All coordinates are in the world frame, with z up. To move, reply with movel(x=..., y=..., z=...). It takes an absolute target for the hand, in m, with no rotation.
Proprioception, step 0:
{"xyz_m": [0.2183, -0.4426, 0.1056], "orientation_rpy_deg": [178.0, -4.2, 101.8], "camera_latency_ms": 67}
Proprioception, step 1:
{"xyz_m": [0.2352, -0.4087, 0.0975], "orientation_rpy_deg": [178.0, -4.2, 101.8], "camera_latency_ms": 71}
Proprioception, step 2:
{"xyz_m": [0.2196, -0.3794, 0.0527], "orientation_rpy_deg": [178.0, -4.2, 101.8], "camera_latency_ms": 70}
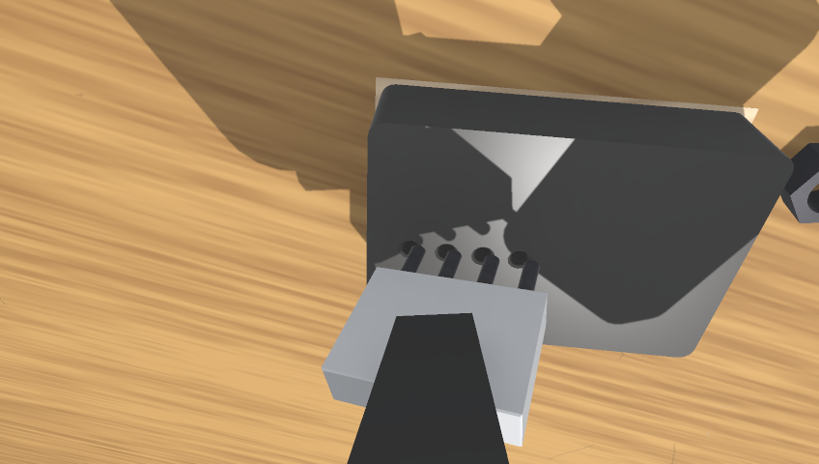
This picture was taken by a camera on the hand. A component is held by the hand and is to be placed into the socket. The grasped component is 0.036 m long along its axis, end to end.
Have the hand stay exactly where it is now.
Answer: movel(x=0.2196, y=-0.3794, z=0.0527)

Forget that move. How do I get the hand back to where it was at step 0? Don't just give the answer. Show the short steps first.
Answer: Now at [0.2196, -0.3794, 0.0527]
Move by [-0.0013, -0.0632, 0.0529]
x: 0.2196 - 0.0013 = 0.2183
y: -0.3794 - 0.0632 = -0.4426
z: 0.0527 + 0.0529 = 0.1056
So: movel(x=0.2183, y=-0.4426, z=0.1056)
